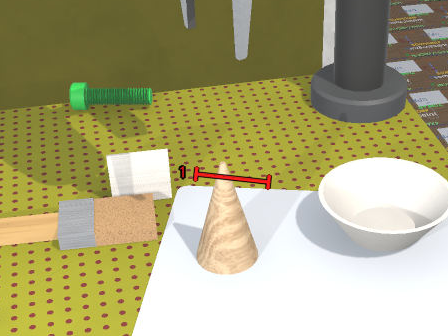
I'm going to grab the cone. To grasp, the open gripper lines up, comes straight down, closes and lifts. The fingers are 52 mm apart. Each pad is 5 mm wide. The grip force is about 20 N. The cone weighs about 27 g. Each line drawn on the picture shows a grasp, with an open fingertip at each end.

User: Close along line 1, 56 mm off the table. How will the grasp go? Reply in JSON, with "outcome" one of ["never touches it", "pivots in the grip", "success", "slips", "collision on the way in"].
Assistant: {"outcome": "never touches it"}
